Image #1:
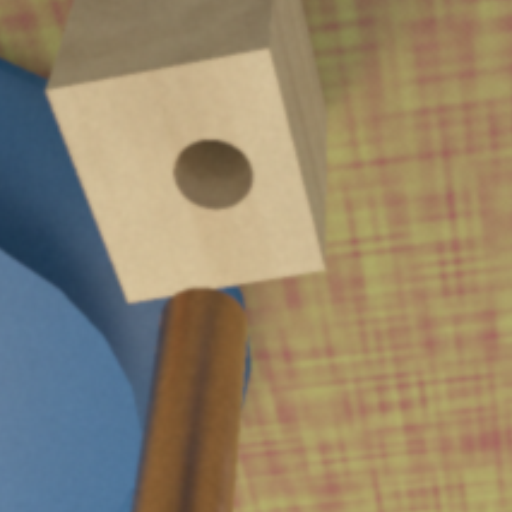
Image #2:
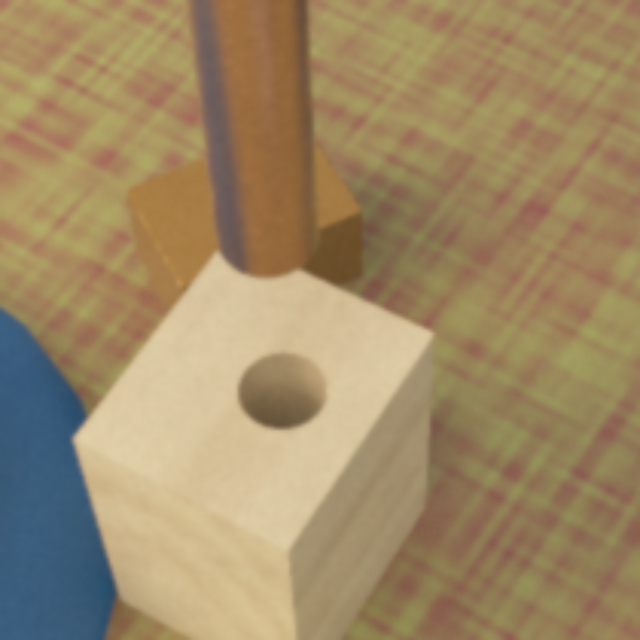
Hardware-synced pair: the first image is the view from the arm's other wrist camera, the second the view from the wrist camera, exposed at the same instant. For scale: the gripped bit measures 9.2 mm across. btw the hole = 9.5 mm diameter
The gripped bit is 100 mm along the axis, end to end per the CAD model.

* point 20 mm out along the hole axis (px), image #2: [273, 275]
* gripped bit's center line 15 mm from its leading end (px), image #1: [193, 411]

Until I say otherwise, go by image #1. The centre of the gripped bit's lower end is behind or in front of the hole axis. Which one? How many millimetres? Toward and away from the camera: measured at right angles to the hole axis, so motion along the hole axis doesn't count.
0.8 mm behind
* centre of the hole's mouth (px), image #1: [213, 175]
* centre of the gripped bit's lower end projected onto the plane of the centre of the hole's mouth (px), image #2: [282, 400]
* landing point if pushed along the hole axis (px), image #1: [220, 181]
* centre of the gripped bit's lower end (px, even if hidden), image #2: [268, 243]
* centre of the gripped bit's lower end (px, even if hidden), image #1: [204, 317]

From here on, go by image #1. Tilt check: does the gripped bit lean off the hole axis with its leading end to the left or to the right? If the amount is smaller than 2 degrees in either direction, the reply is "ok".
ok
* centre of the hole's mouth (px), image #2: [282, 390]
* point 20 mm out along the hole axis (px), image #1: [201, 274]
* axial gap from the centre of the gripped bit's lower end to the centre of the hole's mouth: 26.5 mm

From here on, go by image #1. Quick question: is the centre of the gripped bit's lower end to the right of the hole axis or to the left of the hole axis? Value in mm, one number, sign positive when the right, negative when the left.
0.9

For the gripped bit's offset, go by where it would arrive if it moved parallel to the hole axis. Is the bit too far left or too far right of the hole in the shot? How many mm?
Right, 0.9 mm
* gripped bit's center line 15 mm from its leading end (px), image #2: [258, 131]

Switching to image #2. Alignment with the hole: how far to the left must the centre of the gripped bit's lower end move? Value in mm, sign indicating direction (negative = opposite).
-0.2
